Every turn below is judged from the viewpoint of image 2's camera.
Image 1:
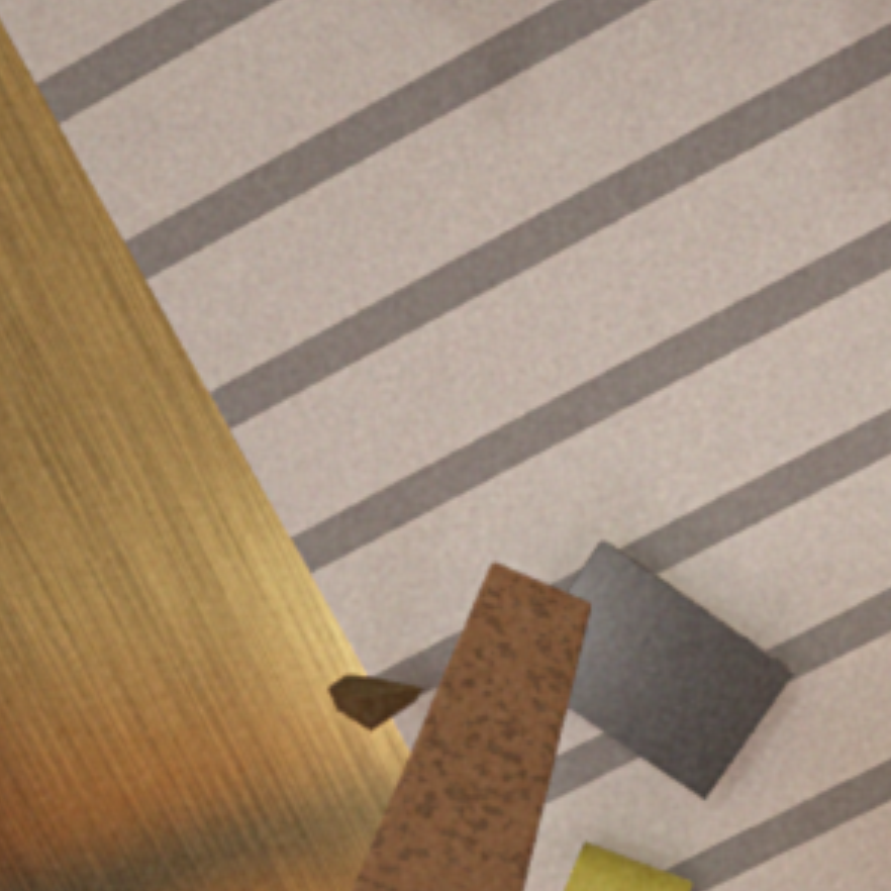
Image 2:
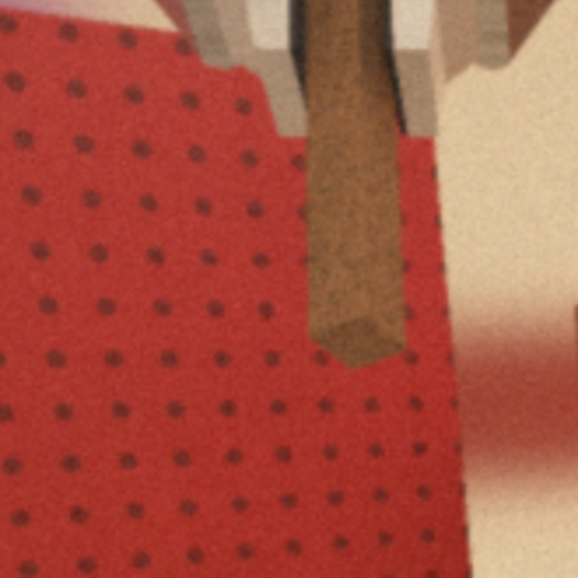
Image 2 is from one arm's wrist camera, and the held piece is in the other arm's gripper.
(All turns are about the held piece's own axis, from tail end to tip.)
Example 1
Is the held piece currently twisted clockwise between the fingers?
no

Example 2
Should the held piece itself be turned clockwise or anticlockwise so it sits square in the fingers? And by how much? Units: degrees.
clockwise, 28 degrees
